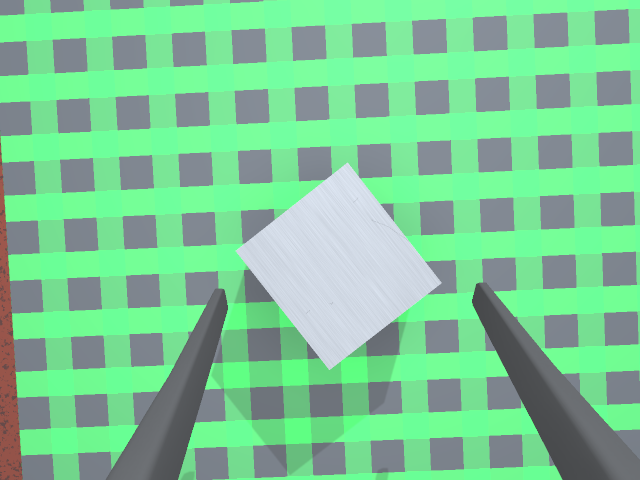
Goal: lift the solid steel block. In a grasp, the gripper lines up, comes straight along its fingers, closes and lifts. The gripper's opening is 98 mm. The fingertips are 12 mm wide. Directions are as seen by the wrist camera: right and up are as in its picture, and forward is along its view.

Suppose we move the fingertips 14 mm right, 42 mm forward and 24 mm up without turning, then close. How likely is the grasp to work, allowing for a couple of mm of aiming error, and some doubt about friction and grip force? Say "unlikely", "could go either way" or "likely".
unlikely

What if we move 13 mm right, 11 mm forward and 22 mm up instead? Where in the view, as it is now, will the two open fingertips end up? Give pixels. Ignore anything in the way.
[263, 243] and [492, 237]

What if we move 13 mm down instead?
[227, 331] and [474, 326]

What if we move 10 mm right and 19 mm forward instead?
[260, 290] and [478, 285]

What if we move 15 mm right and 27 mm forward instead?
[272, 288] and [480, 284]

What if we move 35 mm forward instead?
[244, 286] and [443, 282]

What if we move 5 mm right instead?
[239, 298] and [487, 292]
